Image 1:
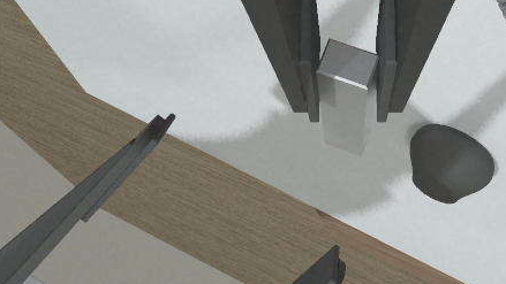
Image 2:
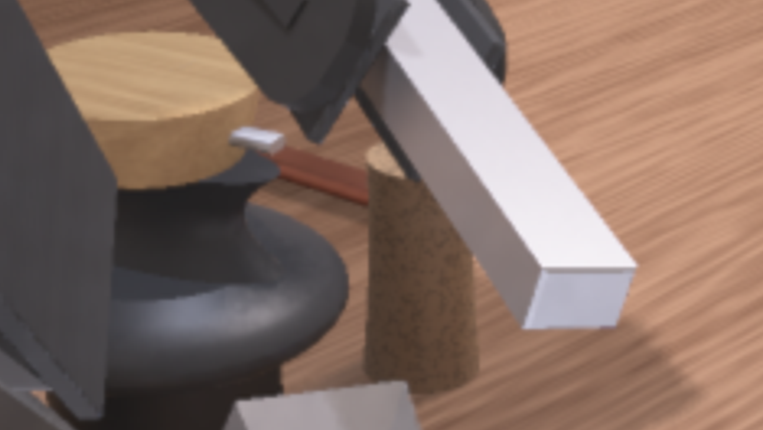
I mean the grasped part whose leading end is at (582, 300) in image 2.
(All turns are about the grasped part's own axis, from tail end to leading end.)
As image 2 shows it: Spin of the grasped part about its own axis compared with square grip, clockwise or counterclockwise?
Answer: counterclockwise
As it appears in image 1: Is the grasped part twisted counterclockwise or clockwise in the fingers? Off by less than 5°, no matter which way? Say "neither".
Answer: clockwise
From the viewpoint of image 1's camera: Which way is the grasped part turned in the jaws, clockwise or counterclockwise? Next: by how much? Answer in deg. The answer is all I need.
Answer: 20° clockwise
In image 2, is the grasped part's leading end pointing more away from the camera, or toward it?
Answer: toward
